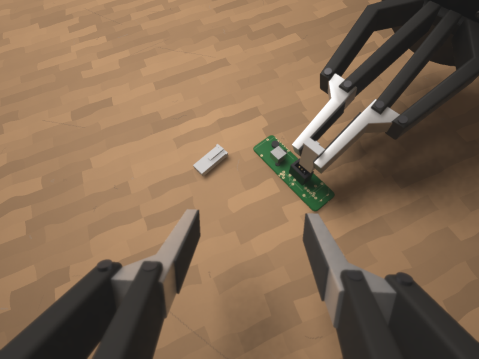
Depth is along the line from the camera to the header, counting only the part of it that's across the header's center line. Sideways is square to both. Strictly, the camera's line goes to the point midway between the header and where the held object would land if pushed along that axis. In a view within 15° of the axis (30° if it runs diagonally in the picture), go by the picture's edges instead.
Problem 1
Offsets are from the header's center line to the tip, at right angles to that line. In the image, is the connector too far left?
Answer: No
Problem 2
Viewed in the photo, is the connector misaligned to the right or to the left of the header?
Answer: Right
